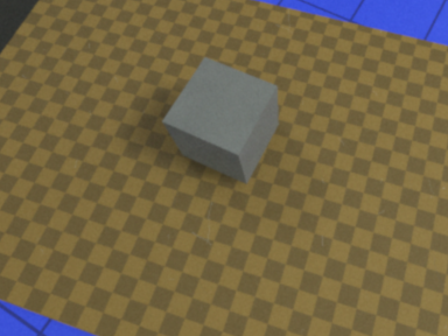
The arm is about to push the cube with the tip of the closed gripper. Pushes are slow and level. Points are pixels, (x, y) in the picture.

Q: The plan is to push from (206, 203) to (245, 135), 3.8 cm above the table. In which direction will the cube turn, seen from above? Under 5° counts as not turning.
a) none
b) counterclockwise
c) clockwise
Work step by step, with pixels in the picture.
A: In the picture, it goes mostly up.
The center of mass is at (226, 123). Projected to the push's height, it's at (223, 111).
The push's line passes right of the center of mass.
Pushing up, right of the center of mass, turns it counterclockwise.
Answer: b
